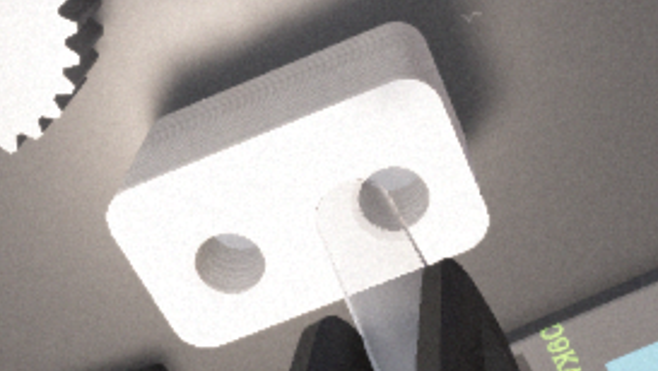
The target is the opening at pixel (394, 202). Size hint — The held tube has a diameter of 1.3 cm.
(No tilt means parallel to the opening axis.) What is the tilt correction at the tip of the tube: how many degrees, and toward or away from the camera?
5° away from the camera
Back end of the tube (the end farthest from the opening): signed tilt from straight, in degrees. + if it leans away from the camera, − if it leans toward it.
5°
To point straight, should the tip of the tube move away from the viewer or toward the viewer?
away
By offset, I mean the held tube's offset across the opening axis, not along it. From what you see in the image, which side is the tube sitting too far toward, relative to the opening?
The left
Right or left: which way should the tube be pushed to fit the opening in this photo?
It should be pushed to the right.
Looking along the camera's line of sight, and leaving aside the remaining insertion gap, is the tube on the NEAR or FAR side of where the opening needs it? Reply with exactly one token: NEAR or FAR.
NEAR
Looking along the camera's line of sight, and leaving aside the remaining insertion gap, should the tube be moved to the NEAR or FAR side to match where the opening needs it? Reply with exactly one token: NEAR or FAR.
FAR
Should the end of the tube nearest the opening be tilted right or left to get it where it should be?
right
